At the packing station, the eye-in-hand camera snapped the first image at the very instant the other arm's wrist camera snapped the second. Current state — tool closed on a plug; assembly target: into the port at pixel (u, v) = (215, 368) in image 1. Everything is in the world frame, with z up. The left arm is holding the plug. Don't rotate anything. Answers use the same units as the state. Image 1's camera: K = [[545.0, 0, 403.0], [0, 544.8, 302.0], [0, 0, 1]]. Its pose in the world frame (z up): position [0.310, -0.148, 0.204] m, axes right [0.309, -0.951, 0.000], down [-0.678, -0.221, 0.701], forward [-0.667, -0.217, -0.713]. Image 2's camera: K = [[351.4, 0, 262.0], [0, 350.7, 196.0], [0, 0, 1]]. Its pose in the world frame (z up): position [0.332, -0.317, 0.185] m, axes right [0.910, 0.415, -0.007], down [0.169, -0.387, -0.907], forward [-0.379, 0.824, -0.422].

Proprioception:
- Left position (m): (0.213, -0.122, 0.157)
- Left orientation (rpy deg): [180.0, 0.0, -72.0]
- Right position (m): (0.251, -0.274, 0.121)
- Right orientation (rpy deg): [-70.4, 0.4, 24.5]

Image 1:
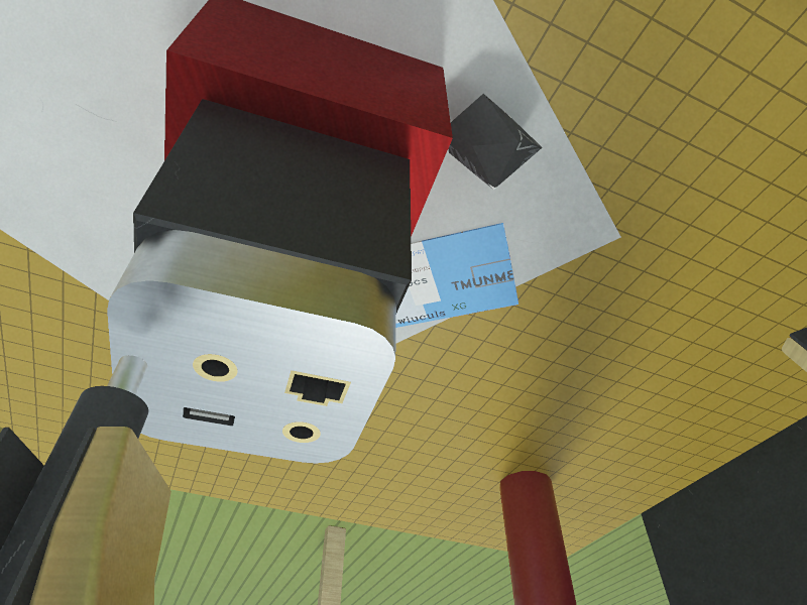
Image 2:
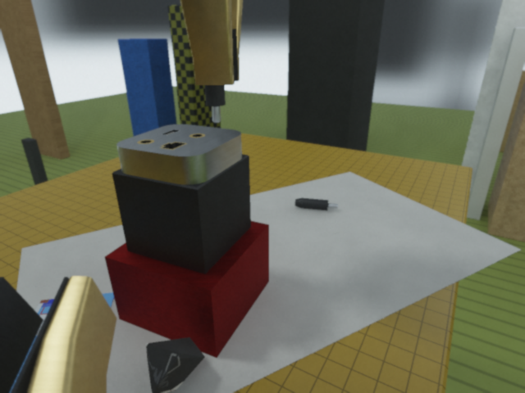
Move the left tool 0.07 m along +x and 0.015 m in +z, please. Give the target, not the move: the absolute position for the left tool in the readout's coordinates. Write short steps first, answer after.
Now at (0.213, -0.122, 0.157)
Move by (0.070, 0.000, 0.015)
x: 0.213 + 0.070 = 0.283
y: -0.122 + 0.000 = -0.122
z: 0.157 + 0.015 = 0.172
So: (0.283, -0.122, 0.172)

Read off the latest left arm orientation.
[180.0, 0.0, -72.0]

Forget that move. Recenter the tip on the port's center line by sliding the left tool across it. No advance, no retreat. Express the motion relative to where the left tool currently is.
(-0.006, -0.015, 0.000)
